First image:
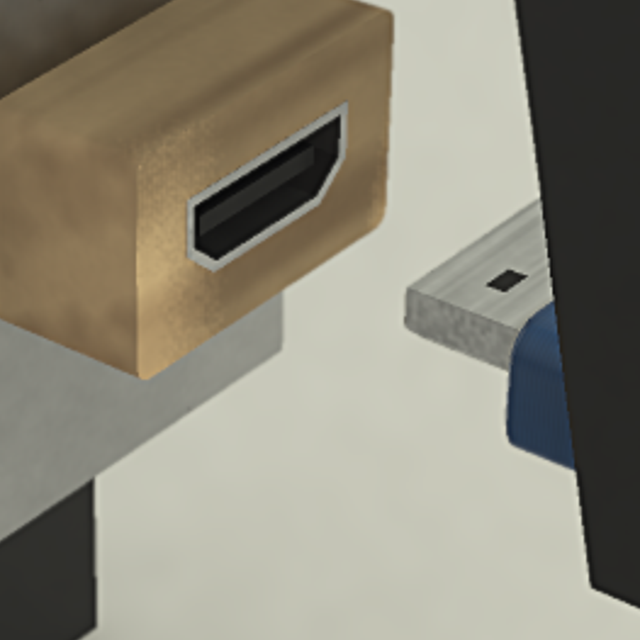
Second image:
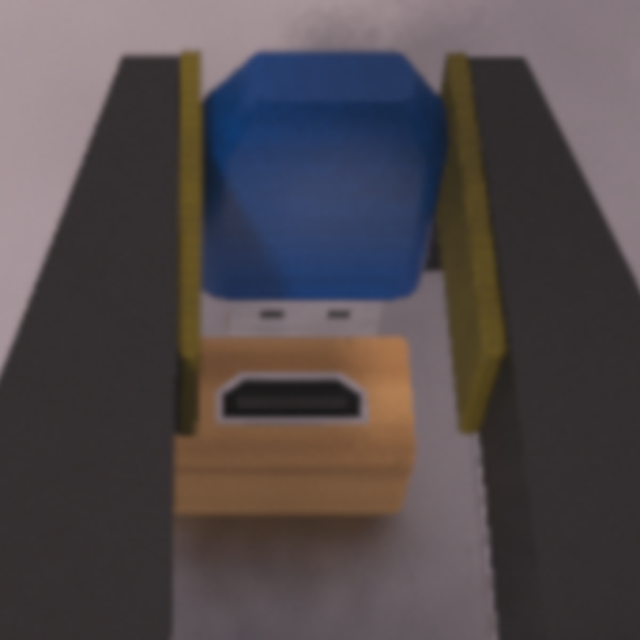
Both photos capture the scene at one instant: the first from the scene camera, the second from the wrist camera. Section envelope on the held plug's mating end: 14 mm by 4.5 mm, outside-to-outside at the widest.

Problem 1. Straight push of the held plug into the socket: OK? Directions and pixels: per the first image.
Yes. It's lined up and straight, so guide it straight in.
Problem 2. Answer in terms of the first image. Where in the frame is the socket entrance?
[267, 193]
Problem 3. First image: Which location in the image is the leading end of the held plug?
[474, 270]
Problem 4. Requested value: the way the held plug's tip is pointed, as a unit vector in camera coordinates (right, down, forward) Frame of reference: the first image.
[-0.70, -0.41, 0.59]
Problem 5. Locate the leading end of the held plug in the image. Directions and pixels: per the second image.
[301, 319]
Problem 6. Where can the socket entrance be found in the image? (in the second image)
[291, 399]
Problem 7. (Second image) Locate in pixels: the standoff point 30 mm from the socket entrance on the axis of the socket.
[312, 229]
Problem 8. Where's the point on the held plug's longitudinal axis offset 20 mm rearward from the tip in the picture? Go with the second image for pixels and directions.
[316, 193]
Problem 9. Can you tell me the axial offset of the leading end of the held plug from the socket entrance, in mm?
15.3
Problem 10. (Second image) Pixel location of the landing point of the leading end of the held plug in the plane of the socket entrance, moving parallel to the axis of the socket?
[291, 399]
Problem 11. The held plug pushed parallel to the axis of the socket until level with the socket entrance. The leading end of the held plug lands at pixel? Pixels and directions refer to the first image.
[267, 193]
